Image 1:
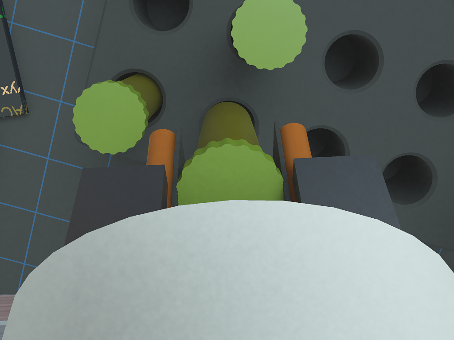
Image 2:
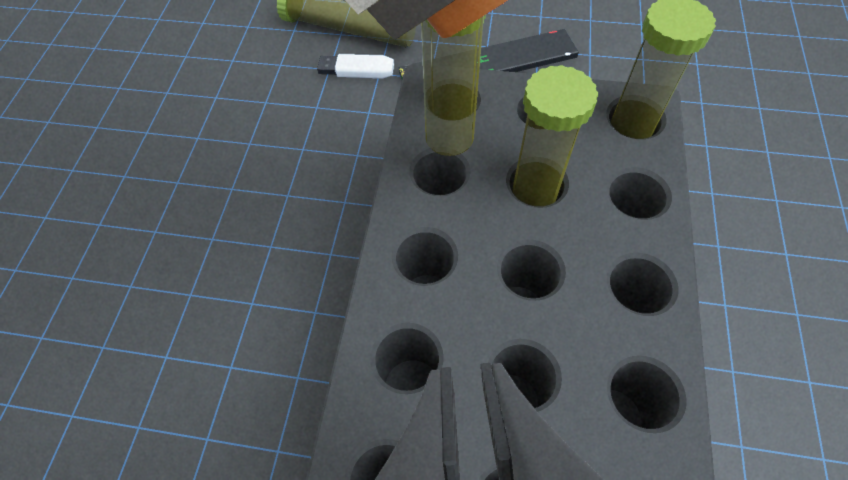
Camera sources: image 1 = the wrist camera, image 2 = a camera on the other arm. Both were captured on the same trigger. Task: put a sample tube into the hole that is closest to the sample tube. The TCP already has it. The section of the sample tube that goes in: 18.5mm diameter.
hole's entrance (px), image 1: (228, 127)
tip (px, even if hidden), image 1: (227, 125)
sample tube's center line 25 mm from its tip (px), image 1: (227, 138)
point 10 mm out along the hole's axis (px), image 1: (229, 132)
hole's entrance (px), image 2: (439, 170)
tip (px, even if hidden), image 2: (449, 138)
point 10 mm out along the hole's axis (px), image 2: (439, 155)
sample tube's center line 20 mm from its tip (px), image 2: (450, 101)
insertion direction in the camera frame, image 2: [0.04, 0.48, 0.87]
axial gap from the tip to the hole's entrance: 18.9 mm
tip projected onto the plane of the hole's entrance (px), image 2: (448, 167)
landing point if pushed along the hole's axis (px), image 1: (226, 118)
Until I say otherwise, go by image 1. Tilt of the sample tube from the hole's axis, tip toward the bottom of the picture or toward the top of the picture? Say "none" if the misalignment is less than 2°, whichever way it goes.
none
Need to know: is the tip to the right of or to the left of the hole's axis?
left
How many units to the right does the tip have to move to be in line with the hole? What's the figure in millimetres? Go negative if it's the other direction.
+0.8
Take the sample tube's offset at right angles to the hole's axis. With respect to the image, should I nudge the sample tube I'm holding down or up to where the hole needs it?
down
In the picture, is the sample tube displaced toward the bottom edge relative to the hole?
No
